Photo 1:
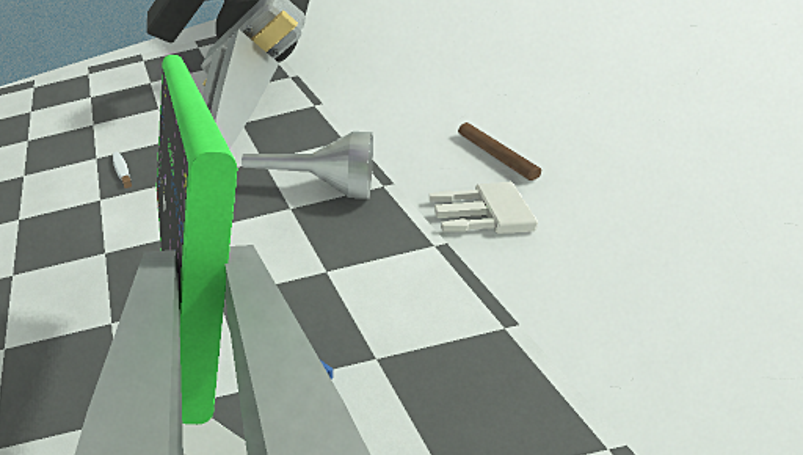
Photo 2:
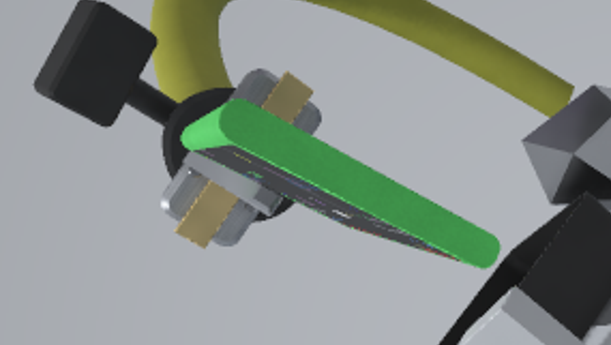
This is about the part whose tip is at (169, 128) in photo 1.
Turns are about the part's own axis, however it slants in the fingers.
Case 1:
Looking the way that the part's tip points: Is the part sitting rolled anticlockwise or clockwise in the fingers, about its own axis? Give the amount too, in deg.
clockwise, 8°
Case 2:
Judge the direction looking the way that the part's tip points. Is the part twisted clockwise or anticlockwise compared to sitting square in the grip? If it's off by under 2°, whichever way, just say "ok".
clockwise
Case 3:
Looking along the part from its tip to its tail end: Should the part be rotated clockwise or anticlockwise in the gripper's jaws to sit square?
clockwise
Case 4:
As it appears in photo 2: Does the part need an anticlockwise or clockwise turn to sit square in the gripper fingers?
clockwise
